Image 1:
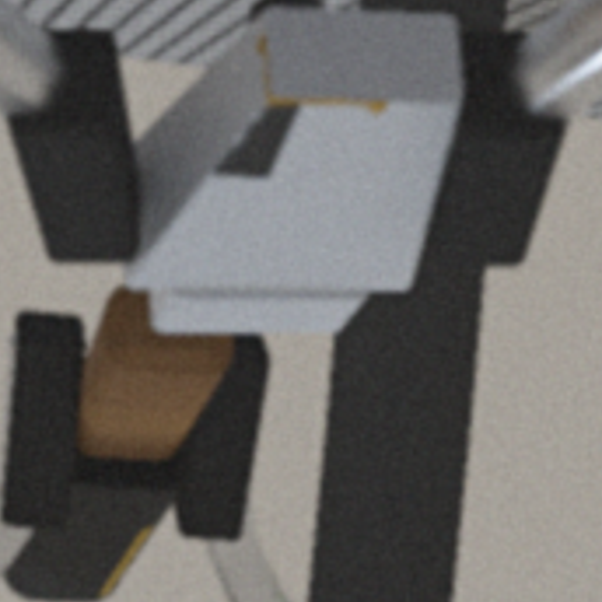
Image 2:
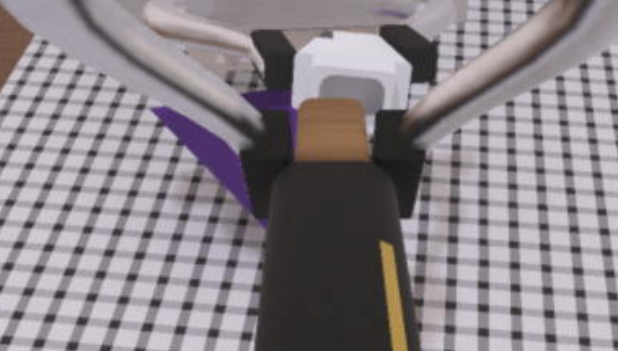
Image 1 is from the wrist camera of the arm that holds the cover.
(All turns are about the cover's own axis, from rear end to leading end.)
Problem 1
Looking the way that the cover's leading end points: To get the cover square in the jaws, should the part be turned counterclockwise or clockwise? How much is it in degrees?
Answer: clockwise, 4°

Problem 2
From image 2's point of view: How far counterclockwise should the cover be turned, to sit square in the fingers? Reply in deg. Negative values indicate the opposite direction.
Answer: 4

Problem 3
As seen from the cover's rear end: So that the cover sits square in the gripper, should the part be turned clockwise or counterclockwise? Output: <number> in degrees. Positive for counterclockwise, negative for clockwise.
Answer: -4
